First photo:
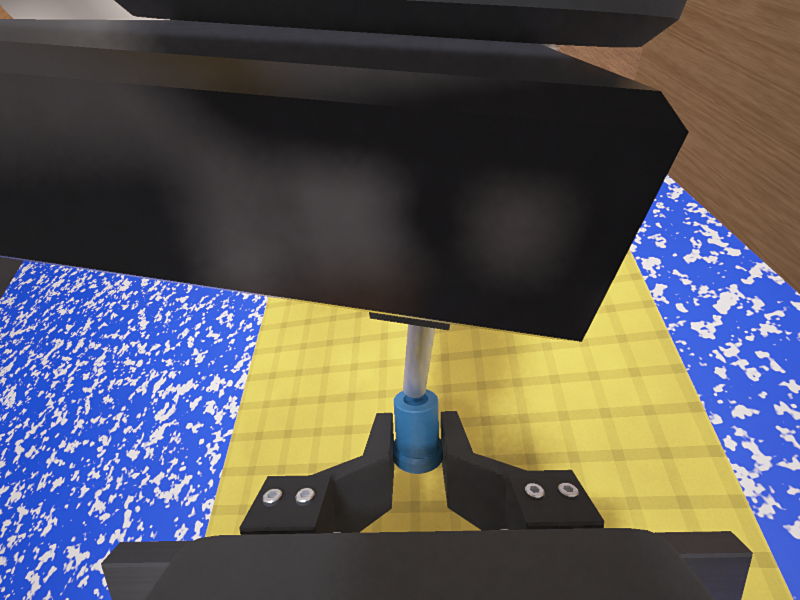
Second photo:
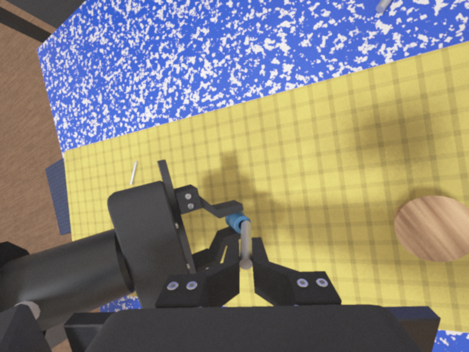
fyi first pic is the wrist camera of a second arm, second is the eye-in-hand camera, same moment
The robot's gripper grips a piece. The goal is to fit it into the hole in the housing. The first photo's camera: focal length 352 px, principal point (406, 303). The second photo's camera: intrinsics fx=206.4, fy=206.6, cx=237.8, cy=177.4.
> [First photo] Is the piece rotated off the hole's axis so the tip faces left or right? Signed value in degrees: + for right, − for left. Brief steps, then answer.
Tip at (414, 388)
20 mm back along its center line: (419, 348)
If it were straight, that would be at (412, 333)
The difference has a component of 6.0 px right
At about 3.18 px/mm, that's 6.0 / 3.18 = 1.9 mm
Its tail end leans asin(1.9 / 20) = 5° that way, so its tip points left
Answer: -5
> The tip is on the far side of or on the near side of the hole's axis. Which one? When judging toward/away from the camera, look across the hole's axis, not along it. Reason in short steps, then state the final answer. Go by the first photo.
The first photo: tip at (414, 388), hole at (415, 398)
The second photo: tip at (246, 225), hole at (243, 225)
Let g be the gap along the axis, d the offset away from the first photo's camera, and s the offset to the right in the first photo
s ≈ -0.4 mm
In the first photo it looks 3.5 mm out along the axis: 0.85 g + 0.53 d = 3.5
In the second photo it looks -1.7 mm across the axis (down is positive): -0.82 d + 0.57 s = -1.7
Solving: g = 3.0 mm, d = 1.8 mm
Answer: far side
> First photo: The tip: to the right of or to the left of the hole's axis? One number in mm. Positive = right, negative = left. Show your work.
Tip at (414, 388), hole at (415, 398)
Gap along the axis ≈ 3.1 mm
Pushed straight in, it lands at (414, 396)
Its miss has a component of 1.1 px left
Scale that way ≈ 2.93 px/mm
Offset = 1.1 / 2.93 = 0.4 mm
Answer: -0.4
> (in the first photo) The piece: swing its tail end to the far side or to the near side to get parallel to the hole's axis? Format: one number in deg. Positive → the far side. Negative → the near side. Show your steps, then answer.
If it were straight, the piece would be seen about 60° from end-on
It's seen about 36° from end-on
Its tail end leans 60 - 36 = 24° to the near side, so its tip points to the far side
Answer: 24
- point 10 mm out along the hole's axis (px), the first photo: (414, 372)
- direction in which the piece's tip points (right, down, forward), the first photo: [-0.06, 0.76, 0.65]
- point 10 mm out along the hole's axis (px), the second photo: (247, 228)
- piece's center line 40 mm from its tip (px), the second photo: (245, 256)
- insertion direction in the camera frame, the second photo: [-0.34, -0.09, 0.94]
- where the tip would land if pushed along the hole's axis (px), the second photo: (244, 223)
